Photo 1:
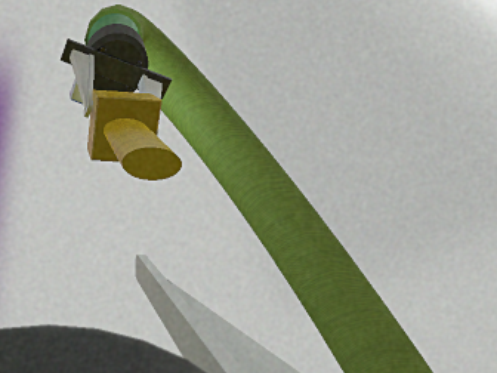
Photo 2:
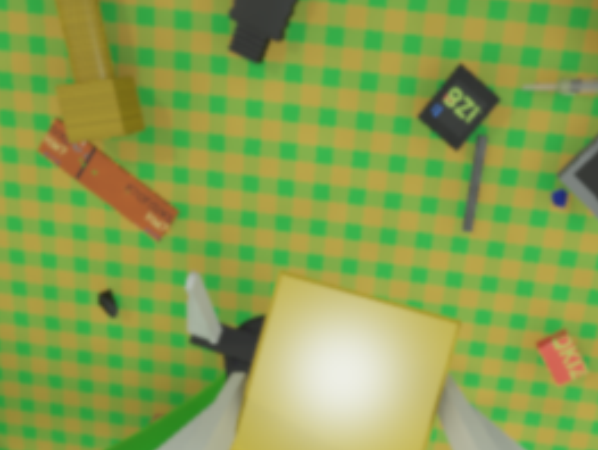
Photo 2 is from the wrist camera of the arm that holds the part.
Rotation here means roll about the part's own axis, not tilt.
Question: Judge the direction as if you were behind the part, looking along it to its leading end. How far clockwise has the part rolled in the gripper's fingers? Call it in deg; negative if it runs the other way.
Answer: +16
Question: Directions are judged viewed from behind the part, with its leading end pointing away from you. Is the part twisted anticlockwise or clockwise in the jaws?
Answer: Clockwise
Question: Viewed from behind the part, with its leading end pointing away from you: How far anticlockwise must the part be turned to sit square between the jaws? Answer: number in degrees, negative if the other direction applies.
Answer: +16
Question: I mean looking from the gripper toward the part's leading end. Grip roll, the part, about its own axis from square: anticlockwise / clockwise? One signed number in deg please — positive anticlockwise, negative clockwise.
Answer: -16
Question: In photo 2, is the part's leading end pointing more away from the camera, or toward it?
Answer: Away
